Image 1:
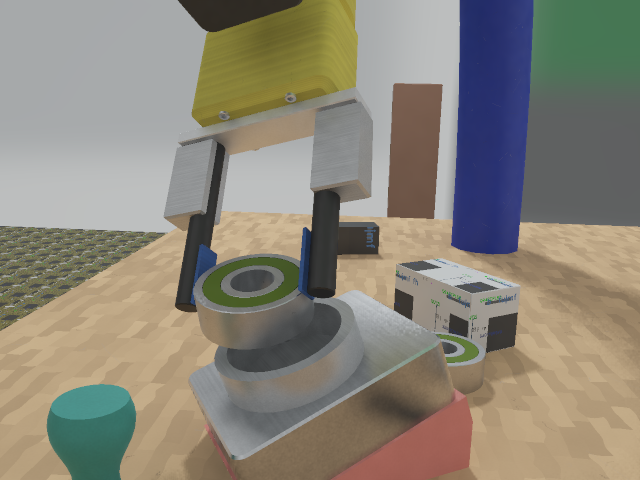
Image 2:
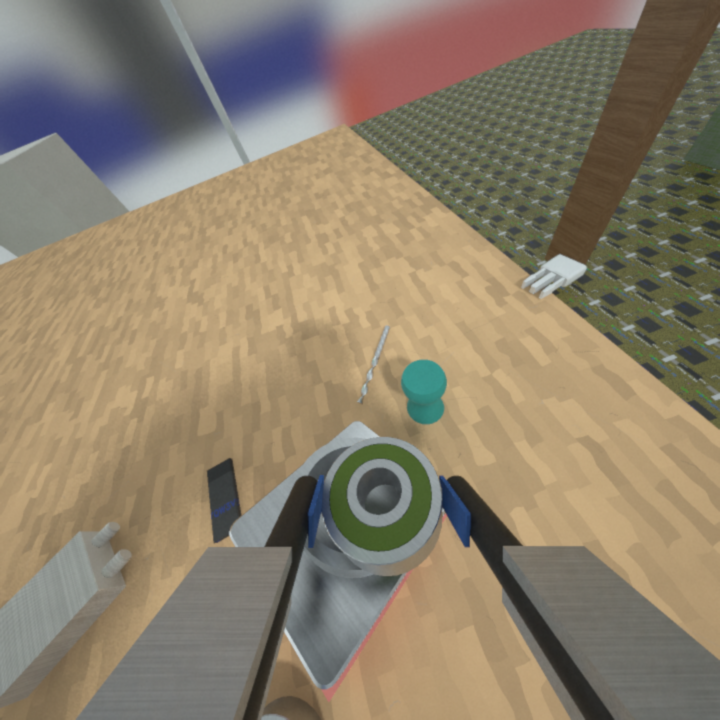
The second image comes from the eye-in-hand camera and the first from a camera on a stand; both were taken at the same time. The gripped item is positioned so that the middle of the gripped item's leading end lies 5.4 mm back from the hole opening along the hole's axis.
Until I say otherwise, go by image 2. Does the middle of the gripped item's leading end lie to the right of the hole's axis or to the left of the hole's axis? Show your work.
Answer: Leading end at (385,505), hole at (353,492)
Gap along the axis ≈ 5.4 mm
Pushed straight in, it lands at (384,510)
Its miss has a component of 32.1 px to the right
Scale that way ≈ 2.24 px/mm
Offset = 32.1 / 2.24 = 14.3 mm
Final answer: Right
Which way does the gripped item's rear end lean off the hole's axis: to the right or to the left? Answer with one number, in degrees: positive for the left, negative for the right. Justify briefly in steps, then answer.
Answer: Leading end at (385,505)
10 mm back along its center line: (381,496)
If it were straight, that would be at (387,495)
The difference has a component of 5.7 px to the left
At about 2.53 px/mm, that's 5.7 / 2.53 = 2.3 mm
Its rear end leans asin(2.3 / 10) = 13° that way, so its leading end points to the right
Final answer: +13
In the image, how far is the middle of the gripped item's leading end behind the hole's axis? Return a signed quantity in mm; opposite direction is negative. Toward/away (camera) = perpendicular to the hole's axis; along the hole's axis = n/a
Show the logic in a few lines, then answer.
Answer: Image 2: leading end at (385,505), hole at (353,492)
Image 1: leading end at (257,314), hole at (283,334)
Let g be the gap along the axis, d the offset away from image 2's camera, and s the offset to the right in image 2
s ≈ 14.3 mm
In image 2 it looks -5.5 mm out along the axis: 0.38 g + 0.91 d - 0.13 s = -5.5
In image 1 it looks 11.3 mm out along the axis: 0.89 g - 0.36 d + 0.3 s = 11.3
Solving: g = 5.4 mm, d = -6.2 mm
Final answer: -6.2
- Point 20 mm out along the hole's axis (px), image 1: (266,290)
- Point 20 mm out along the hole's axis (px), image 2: (353,470)
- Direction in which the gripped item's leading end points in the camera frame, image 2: [0.21, 0.74, 0.63]
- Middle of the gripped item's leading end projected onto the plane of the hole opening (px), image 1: (262,326)
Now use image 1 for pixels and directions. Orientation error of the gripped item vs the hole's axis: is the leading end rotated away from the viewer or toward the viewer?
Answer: Away
